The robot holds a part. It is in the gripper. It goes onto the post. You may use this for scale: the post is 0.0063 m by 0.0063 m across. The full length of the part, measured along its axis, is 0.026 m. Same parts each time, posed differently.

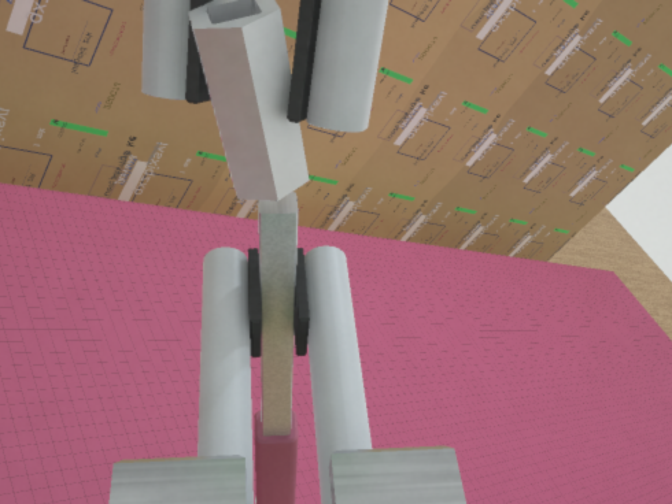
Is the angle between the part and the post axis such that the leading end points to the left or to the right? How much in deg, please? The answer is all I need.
11° right
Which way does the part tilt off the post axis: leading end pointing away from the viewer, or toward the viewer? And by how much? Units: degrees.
1° away
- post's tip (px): (278, 202)

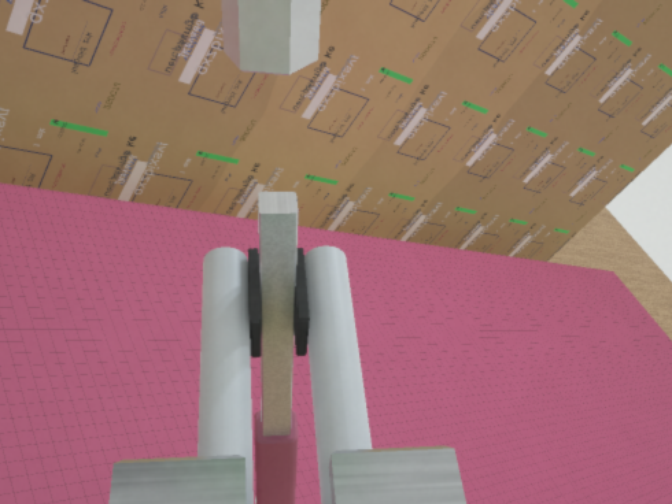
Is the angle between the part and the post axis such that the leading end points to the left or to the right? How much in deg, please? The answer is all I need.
0°
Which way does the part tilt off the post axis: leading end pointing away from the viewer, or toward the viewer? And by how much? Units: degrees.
0°
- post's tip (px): (278, 202)

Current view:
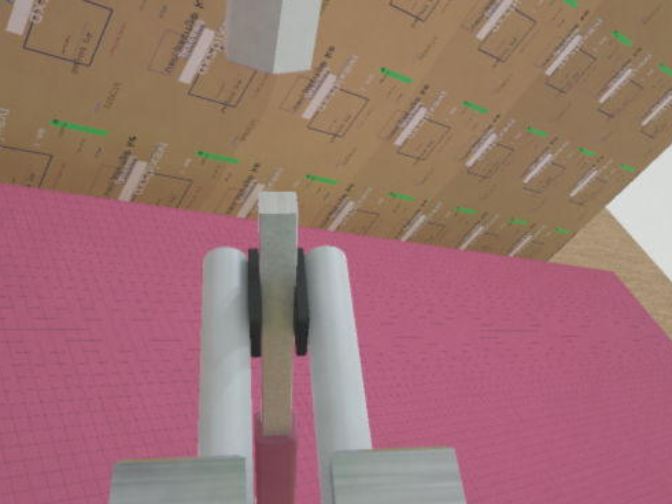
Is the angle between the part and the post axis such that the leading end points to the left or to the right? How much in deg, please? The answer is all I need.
7° left
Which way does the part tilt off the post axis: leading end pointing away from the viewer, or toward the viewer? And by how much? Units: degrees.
5° toward
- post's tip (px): (278, 202)

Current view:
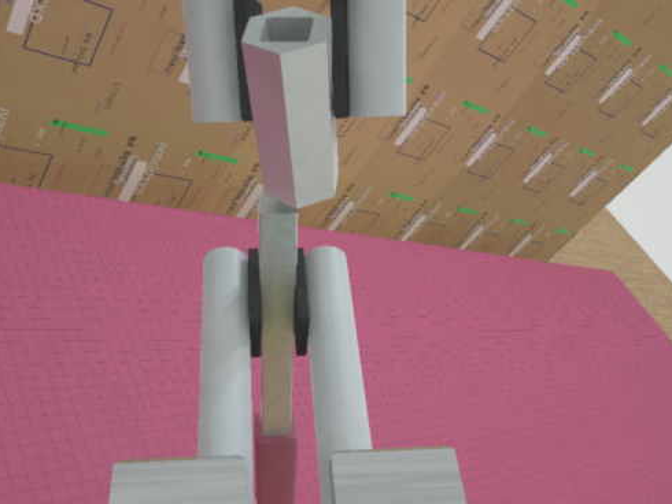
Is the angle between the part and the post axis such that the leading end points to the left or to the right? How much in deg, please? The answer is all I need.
6° right
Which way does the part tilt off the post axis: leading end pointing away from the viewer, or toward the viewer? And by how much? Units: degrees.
7° away
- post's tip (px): (278, 202)

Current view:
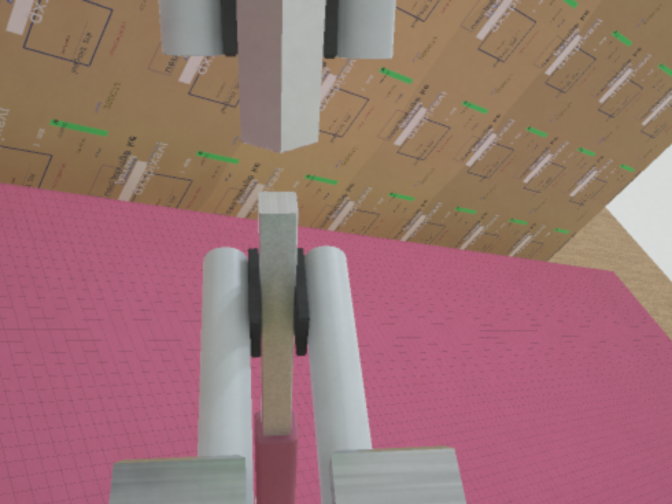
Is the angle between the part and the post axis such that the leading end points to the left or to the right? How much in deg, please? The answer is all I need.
0°
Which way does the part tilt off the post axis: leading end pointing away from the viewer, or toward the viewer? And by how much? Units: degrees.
0°
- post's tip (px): (278, 202)

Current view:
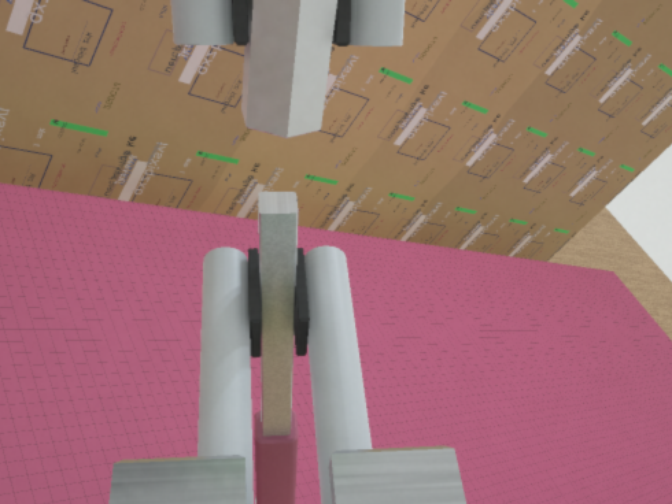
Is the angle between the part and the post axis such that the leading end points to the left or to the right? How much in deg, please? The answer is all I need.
4° left
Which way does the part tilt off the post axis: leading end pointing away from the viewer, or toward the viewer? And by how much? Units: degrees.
4° toward
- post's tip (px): (278, 202)

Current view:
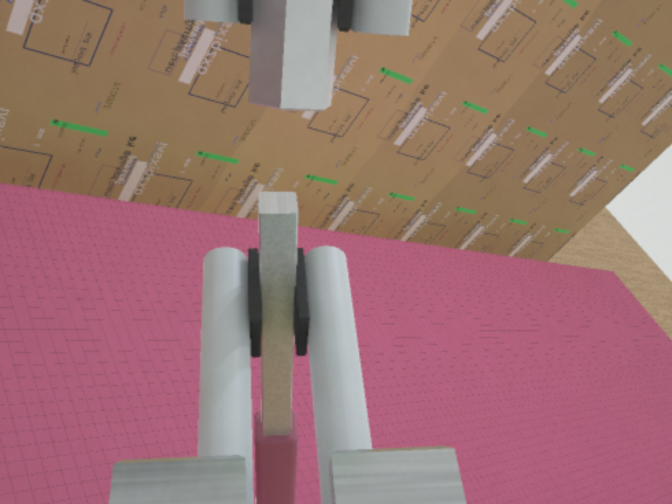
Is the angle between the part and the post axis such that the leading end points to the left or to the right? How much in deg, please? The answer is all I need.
3° left
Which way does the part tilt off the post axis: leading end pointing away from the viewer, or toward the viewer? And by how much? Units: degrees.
19° toward
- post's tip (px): (278, 202)

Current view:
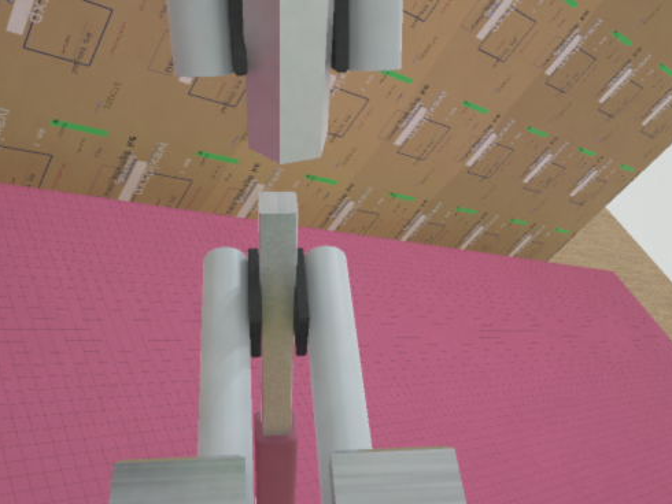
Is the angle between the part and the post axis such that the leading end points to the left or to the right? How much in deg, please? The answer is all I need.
1° right
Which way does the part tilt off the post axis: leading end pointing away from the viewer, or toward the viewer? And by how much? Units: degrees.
4° away
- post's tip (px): (278, 202)
